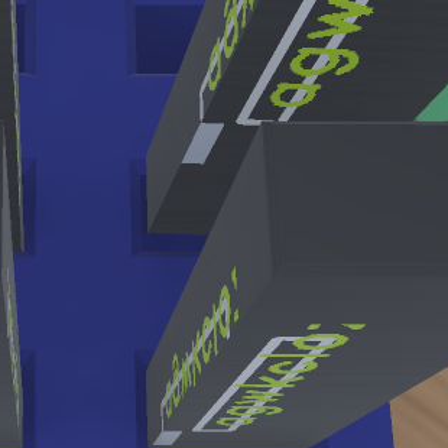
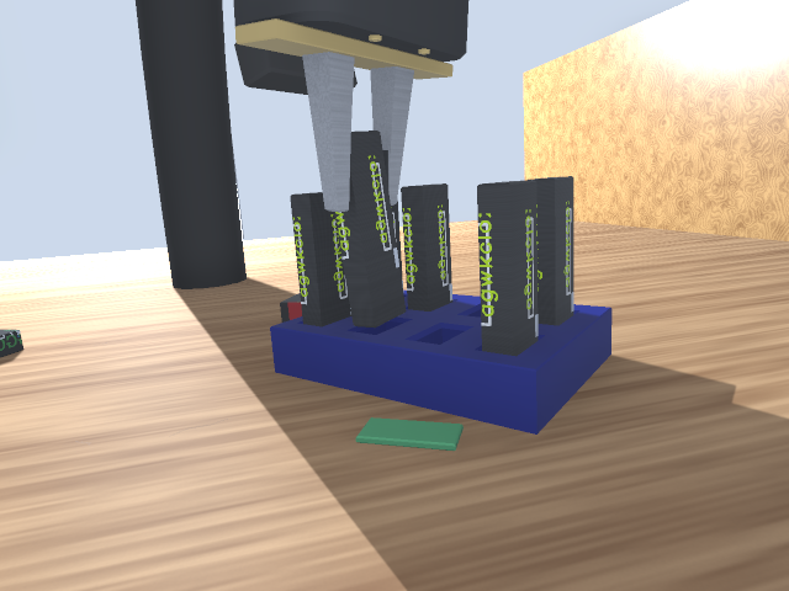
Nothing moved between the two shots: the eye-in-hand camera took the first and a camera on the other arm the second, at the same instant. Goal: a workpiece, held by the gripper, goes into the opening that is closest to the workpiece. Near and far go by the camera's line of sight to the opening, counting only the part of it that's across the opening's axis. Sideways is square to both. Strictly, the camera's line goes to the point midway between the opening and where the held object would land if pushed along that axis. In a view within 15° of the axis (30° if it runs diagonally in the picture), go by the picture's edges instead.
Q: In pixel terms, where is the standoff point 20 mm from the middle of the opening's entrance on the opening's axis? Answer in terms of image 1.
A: (252, 136)
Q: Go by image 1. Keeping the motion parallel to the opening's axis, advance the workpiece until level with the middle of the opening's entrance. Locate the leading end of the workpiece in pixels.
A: (218, 206)
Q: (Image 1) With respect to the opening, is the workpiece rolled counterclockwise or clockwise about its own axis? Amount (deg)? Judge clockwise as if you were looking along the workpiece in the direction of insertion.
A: 0°
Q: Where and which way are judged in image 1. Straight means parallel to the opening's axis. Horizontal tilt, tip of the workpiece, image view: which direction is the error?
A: Left
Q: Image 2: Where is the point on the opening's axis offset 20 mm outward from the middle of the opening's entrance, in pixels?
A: (377, 284)
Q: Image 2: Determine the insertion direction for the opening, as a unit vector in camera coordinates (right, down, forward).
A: [0.07, 0.98, 0.20]
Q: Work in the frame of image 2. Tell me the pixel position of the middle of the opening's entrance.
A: (380, 324)
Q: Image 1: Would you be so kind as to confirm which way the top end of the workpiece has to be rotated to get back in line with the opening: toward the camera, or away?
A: Away
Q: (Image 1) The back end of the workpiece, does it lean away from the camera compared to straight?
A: No
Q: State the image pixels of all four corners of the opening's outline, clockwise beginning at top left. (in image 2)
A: (352, 329), (384, 316), (407, 319), (375, 333)
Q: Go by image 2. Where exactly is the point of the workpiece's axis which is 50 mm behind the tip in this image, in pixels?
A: (364, 216)
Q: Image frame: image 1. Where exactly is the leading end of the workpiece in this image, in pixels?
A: (221, 199)
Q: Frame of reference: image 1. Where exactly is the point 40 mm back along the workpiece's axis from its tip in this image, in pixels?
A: (325, 37)
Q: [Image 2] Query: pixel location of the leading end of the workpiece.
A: (380, 319)
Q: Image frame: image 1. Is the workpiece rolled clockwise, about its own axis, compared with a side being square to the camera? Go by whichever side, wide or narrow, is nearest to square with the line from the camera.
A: no
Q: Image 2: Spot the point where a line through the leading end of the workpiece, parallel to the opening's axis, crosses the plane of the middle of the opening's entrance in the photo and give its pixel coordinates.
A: (380, 324)
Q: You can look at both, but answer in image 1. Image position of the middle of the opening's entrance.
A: (220, 207)
